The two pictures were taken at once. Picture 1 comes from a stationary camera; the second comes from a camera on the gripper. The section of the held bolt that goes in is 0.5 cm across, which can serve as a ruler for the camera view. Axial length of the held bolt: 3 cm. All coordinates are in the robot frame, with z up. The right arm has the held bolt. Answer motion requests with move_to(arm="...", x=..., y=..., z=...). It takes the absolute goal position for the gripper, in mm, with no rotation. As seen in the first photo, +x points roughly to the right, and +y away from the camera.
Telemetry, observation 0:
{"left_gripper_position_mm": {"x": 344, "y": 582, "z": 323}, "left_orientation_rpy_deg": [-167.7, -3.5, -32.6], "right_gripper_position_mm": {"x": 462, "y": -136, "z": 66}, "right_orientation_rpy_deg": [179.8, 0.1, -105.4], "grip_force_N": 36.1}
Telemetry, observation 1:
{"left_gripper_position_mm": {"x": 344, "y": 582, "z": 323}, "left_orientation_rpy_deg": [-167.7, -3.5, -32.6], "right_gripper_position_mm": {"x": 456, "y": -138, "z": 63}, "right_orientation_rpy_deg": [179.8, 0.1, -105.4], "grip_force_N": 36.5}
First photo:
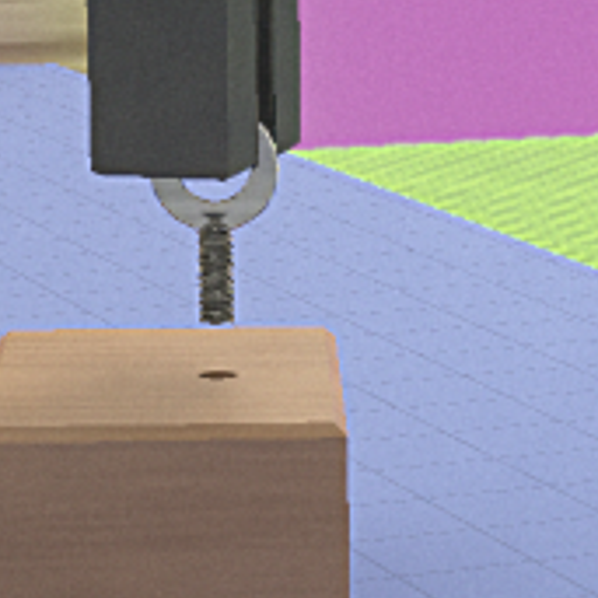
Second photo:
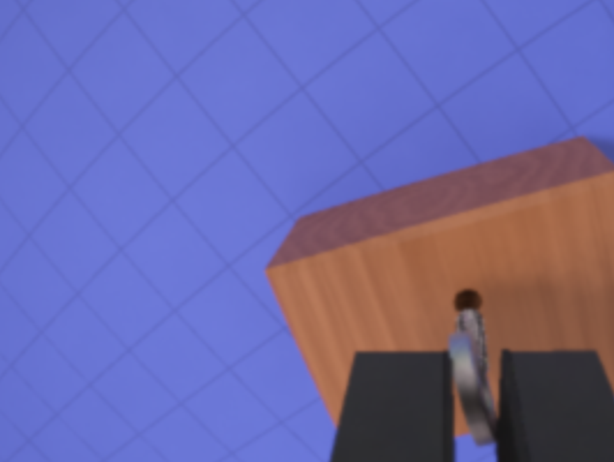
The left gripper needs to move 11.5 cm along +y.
move_to(arm="left", x=344, y=697, z=323)
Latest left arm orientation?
[-167.7, -3.5, -32.6]
